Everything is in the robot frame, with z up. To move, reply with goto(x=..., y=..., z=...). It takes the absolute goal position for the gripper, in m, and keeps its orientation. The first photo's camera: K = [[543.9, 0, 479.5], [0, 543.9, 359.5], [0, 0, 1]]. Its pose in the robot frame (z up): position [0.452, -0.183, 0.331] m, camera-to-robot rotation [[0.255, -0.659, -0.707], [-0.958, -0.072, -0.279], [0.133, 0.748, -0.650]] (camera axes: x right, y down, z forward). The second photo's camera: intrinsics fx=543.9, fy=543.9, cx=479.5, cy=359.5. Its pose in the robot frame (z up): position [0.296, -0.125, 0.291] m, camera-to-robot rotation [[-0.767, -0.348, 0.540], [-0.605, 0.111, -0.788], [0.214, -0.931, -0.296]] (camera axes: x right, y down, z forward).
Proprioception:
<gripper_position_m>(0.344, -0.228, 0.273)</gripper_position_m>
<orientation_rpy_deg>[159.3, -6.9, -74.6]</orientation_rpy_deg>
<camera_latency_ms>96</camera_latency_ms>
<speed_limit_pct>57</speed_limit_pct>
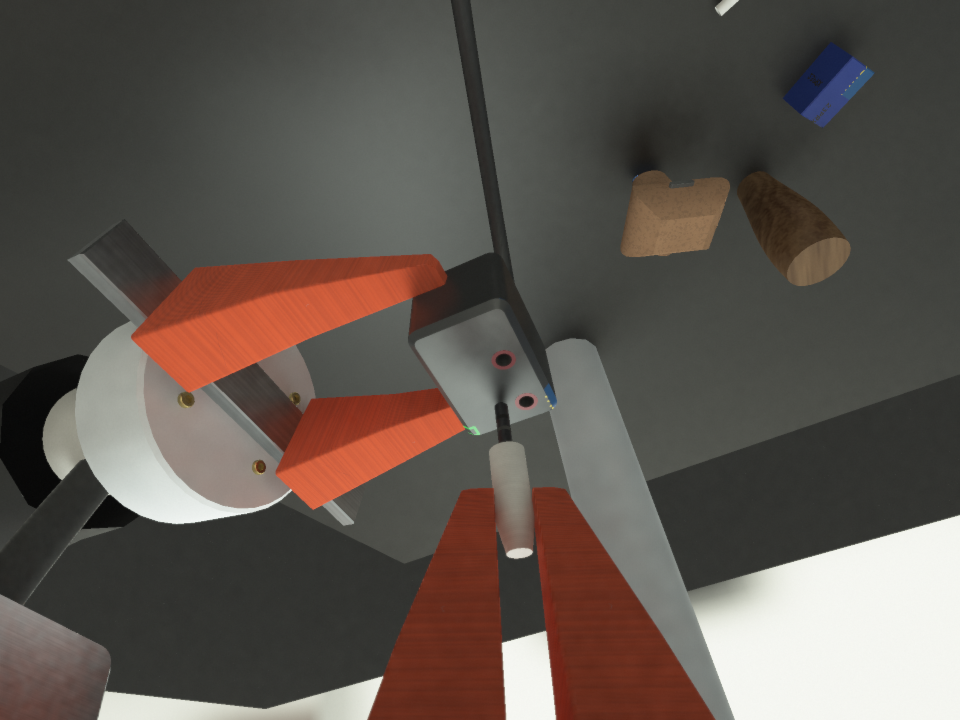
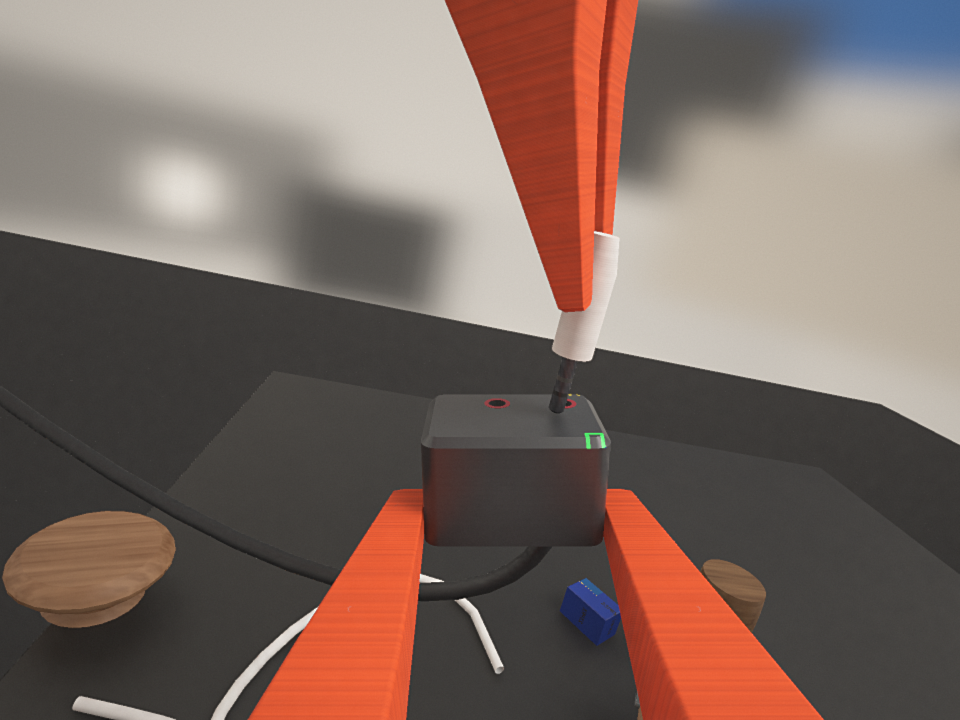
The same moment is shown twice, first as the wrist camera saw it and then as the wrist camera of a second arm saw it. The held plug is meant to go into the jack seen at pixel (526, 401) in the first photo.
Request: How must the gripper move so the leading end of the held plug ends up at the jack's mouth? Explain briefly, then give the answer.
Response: Now at (0.344, -0.228, 0.273)
Move by (0.002, -0.007, 0.000)
x: 0.344 + 0.002 = 0.346
y: -0.228 - 0.007 = -0.235
z: 0.273 + 0.000 = 0.273
Final answer: goto(x=0.346, y=-0.235, z=0.273)
